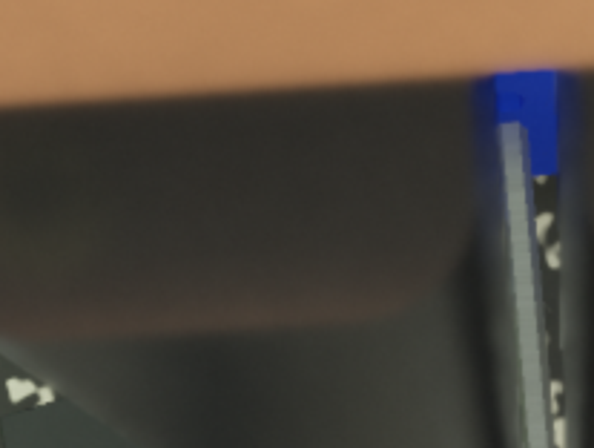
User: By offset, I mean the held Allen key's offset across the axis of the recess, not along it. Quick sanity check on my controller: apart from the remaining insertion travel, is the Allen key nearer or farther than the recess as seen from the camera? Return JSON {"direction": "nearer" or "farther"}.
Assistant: {"direction": "farther"}
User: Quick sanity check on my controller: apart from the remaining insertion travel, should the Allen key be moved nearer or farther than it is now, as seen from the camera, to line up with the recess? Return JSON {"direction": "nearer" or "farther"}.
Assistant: {"direction": "nearer"}
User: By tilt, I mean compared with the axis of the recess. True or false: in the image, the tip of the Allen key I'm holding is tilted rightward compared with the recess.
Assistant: False
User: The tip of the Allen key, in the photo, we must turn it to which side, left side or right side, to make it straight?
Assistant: right
